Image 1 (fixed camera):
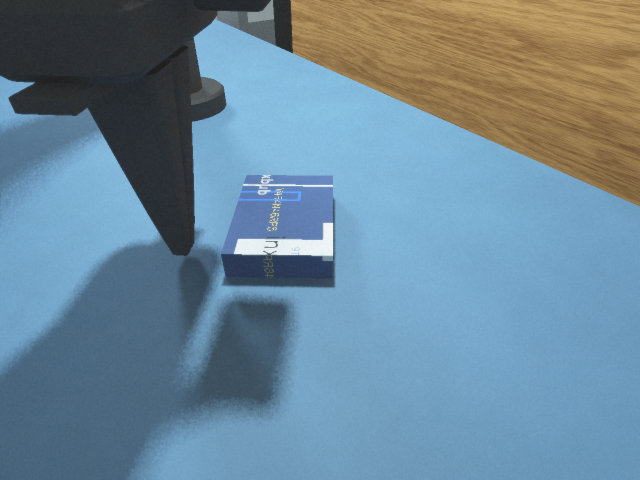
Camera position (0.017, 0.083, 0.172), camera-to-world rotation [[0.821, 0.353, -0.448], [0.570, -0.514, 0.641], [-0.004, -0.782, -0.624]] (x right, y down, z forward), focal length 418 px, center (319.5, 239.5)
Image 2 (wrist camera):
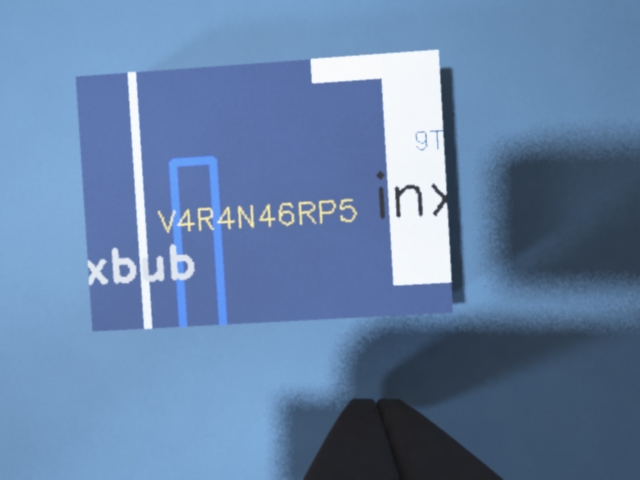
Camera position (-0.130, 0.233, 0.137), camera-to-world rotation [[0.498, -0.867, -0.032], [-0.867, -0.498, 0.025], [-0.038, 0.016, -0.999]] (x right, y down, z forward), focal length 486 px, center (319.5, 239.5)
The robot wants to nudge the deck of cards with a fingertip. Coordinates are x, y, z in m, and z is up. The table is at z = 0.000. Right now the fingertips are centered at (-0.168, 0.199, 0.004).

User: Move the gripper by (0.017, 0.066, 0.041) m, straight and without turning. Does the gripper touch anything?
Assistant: No.

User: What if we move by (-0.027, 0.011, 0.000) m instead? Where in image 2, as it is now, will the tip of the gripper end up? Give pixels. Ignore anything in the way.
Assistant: (290, 478)
